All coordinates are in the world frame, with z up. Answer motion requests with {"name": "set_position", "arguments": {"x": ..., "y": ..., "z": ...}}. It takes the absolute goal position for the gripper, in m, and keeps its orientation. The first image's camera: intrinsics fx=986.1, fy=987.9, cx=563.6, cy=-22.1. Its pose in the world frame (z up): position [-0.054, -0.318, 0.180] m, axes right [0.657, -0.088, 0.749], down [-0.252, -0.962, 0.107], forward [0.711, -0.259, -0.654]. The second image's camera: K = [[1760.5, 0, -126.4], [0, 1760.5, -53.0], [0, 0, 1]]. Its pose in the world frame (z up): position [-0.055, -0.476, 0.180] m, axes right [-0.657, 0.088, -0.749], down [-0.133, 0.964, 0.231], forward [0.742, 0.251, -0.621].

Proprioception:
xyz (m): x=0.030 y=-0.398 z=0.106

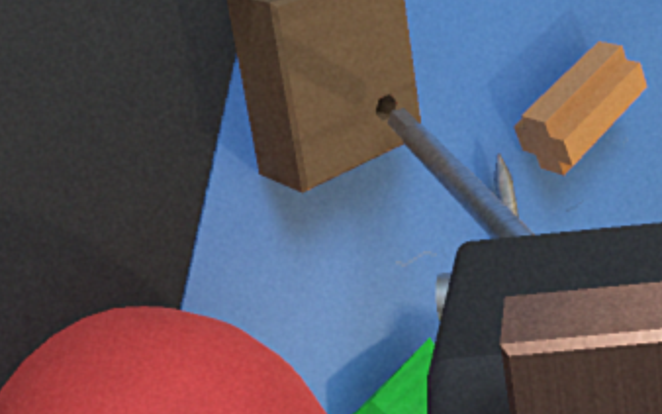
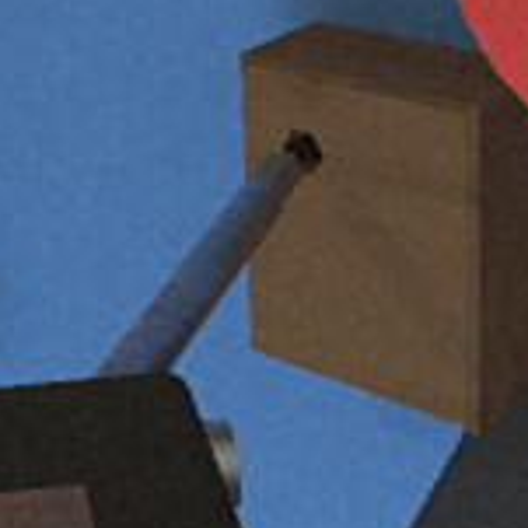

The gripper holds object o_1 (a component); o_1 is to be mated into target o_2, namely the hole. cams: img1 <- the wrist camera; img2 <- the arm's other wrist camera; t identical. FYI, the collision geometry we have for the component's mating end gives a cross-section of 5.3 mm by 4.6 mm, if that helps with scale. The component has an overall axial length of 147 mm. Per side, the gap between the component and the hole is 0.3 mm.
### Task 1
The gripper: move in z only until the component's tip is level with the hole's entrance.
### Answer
{"name": "set_position", "arguments": {"x": 0.030, "y": -0.398, "z": 0.099}}
